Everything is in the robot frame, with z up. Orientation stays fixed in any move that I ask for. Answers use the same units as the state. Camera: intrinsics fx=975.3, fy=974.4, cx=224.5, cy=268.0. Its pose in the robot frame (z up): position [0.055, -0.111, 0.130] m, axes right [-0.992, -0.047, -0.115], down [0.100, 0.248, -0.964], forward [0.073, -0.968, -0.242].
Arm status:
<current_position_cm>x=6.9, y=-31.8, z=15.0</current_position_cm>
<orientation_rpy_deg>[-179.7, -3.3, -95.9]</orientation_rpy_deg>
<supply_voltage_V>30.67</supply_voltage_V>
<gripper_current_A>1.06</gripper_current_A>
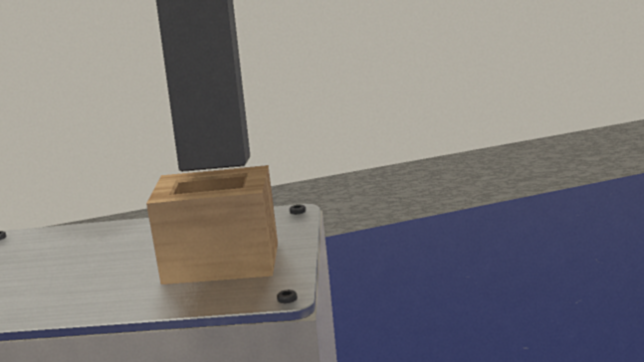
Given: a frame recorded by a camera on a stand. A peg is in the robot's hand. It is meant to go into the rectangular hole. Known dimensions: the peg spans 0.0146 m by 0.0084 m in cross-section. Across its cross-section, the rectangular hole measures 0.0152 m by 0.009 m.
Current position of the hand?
x=6.9, y=-31.8, z=15.0

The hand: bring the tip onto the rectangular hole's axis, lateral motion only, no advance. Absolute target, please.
x=7.1, y=-31.8, z=15.0
